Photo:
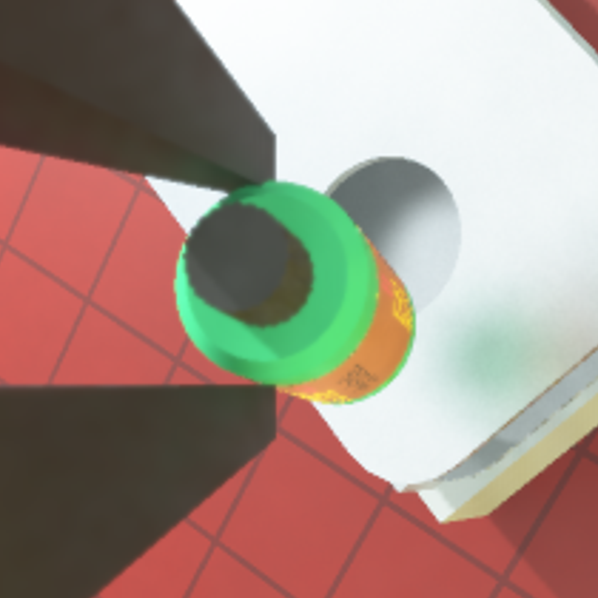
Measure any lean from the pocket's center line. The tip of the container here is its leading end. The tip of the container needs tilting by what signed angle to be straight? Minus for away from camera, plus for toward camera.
+12°
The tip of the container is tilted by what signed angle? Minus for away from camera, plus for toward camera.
-12°
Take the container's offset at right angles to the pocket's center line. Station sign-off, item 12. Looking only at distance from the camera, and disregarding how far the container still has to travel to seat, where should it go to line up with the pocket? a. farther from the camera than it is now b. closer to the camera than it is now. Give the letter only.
a
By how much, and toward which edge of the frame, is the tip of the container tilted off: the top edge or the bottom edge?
7° toward the bottom edge
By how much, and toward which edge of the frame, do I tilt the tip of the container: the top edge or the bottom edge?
7° toward the top edge
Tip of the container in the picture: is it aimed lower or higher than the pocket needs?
lower
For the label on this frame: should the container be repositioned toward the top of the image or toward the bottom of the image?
Top
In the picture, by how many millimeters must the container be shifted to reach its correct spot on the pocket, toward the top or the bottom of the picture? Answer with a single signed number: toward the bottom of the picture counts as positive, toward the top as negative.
-15.4 mm
